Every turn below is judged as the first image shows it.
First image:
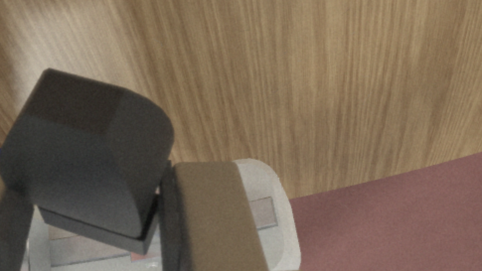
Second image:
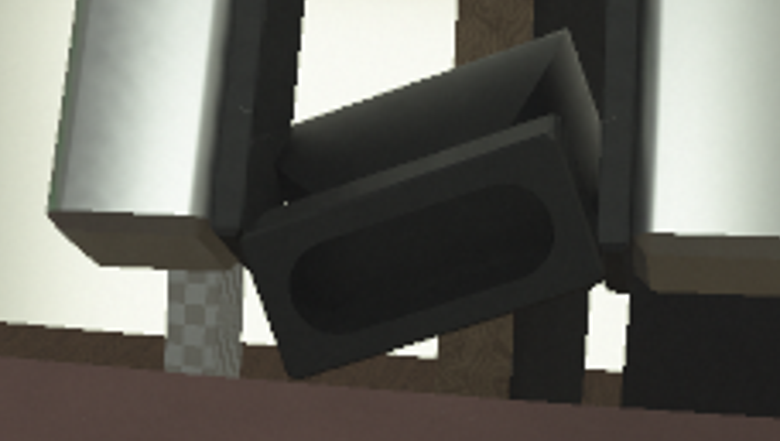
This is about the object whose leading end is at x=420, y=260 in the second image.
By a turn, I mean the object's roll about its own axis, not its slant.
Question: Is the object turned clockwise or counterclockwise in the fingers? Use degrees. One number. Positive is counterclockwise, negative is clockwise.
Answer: -20
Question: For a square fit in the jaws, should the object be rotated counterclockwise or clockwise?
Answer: Counterclockwise
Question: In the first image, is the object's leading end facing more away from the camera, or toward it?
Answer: Away
